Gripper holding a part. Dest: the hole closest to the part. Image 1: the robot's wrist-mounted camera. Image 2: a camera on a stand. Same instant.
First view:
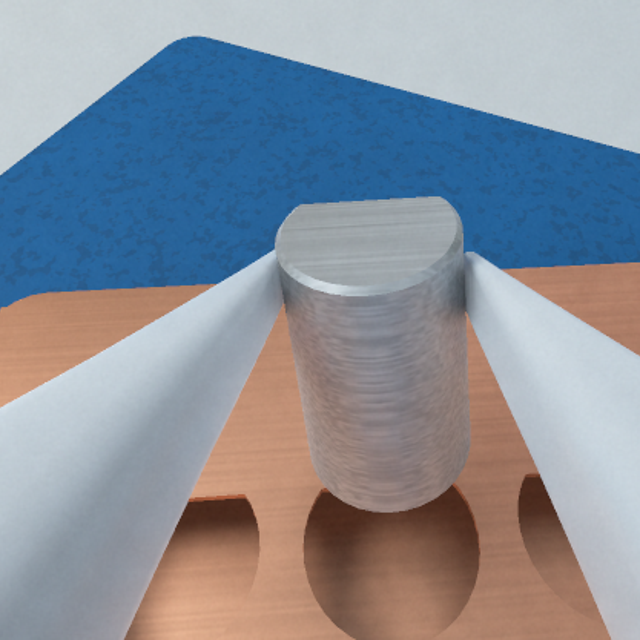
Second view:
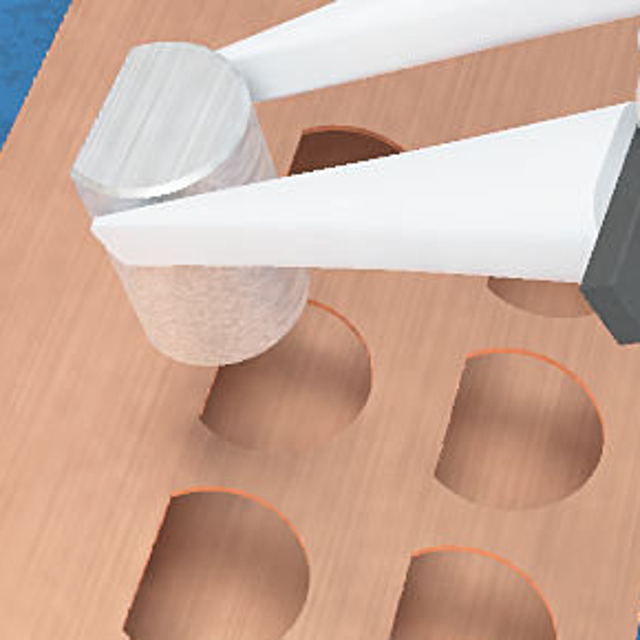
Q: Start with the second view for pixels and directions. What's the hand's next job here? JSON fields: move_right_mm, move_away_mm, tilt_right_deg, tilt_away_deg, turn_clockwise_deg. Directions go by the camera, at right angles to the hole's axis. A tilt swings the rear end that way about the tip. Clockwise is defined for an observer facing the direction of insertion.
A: {"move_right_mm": 11.6, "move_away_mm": -3.5, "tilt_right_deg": 13, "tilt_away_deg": 1, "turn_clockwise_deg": -5}
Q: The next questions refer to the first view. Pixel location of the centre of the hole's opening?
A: (391, 540)
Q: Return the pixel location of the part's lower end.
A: (390, 438)
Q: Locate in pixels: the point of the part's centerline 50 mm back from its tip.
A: (372, 266)
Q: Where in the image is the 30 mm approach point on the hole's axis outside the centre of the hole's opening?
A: (394, 480)
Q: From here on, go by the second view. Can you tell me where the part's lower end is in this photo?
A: (223, 294)
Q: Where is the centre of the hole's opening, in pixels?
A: (277, 371)
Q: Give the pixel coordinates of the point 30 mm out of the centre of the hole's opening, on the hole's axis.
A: (279, 291)
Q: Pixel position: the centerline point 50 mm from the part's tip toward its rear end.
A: (163, 146)
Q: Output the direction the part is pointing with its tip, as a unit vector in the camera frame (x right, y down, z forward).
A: [0.15, 0.54, 0.83]
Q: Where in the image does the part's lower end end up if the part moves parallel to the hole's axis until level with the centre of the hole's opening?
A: (224, 358)
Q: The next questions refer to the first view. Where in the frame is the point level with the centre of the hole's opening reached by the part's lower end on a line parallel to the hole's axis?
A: (387, 487)
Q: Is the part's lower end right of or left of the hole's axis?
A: Left
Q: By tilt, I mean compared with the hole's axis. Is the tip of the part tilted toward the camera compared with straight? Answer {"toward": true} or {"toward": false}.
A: {"toward": true}
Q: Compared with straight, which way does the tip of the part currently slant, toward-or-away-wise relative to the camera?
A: Toward the camera
